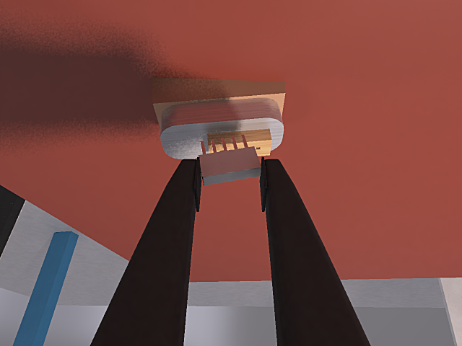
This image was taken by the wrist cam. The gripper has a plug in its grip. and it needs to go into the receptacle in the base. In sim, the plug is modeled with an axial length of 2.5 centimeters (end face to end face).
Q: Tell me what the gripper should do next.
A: Tilt the plug's rear end 7 degrees left and 9 degrees away from the camera, pivoting on its leading end. Shift the plug 0.0085 m right and 0.0220 m away from the camera. Then guide it straight in.
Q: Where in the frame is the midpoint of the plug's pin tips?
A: [222, 138]
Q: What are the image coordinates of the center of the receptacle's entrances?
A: [239, 150]
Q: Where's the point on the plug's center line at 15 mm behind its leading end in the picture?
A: [228, 160]
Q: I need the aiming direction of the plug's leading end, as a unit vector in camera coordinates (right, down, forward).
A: [-0.19, -0.73, 0.66]
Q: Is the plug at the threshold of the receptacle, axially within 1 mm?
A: no
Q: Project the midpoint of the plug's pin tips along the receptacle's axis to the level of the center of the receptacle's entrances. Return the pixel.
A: [221, 126]
